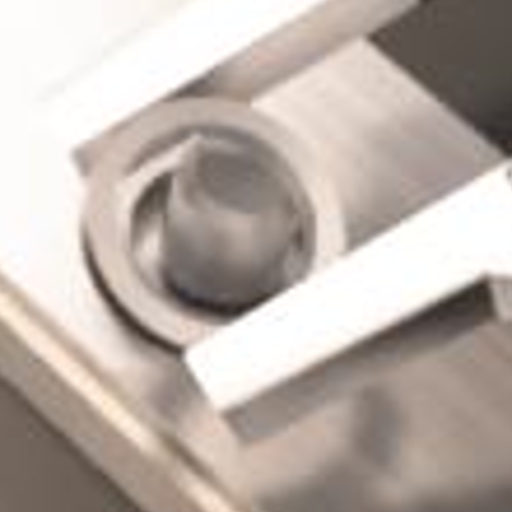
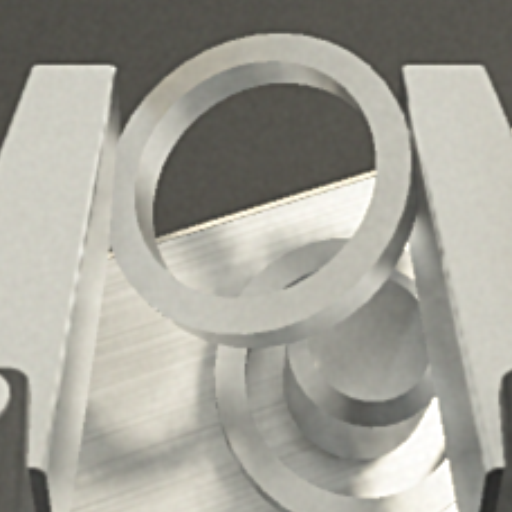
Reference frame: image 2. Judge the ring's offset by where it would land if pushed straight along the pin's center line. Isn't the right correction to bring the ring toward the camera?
Yes
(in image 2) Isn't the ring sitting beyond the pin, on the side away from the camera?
Yes
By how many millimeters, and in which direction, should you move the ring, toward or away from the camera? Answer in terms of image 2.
11 mm toward the camera
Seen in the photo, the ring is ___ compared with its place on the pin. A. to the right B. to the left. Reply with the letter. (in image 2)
B
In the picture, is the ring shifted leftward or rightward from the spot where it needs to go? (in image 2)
It's shifted leftward.
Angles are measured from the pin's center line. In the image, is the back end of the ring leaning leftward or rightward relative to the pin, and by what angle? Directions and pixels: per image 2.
Leftward, 18°
